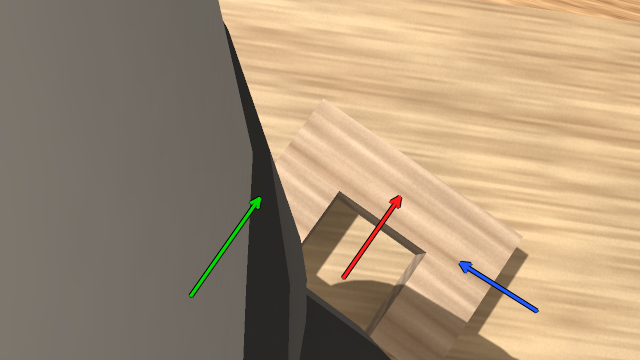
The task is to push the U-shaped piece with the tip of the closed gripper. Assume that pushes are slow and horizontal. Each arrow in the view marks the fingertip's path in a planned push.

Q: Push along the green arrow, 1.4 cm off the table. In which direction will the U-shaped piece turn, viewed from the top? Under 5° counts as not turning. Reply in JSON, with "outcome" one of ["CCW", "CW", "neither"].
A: {"outcome": "CW"}
